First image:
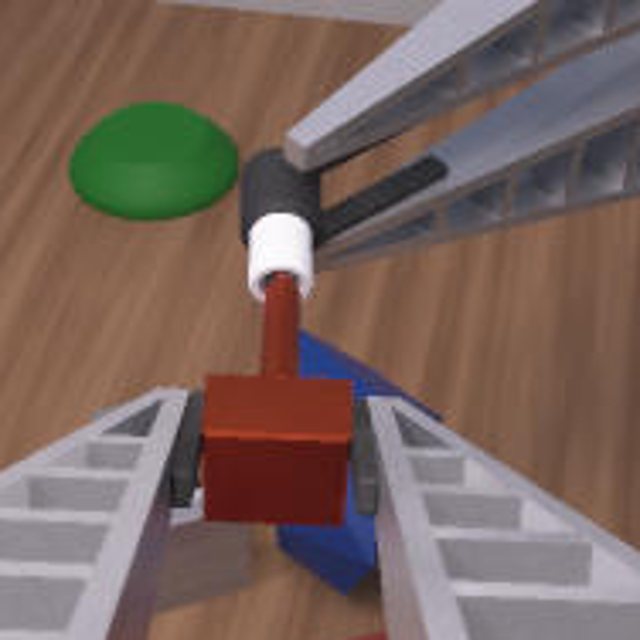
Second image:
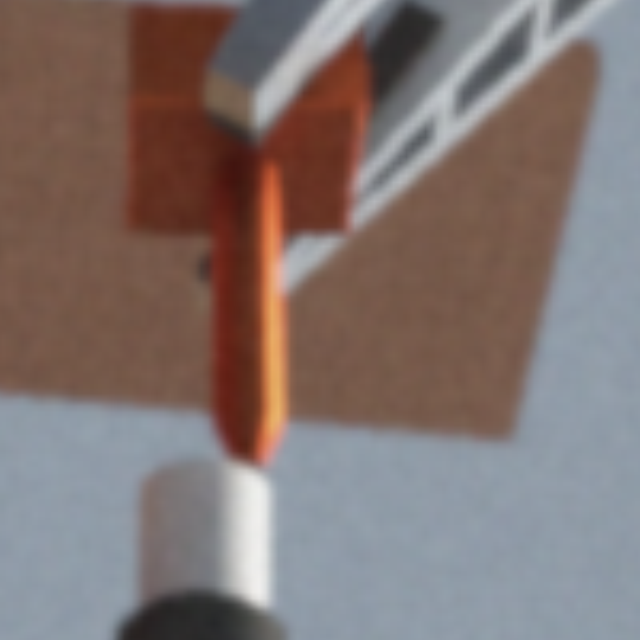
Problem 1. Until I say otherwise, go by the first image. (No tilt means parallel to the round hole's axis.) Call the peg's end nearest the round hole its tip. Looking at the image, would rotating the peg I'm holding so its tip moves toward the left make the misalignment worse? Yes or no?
No
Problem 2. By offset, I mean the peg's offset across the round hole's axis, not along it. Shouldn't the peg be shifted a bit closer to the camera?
No
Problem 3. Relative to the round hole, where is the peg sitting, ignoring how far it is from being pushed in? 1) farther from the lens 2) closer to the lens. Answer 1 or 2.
2
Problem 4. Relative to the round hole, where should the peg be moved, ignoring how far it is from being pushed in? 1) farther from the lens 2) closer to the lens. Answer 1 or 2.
1
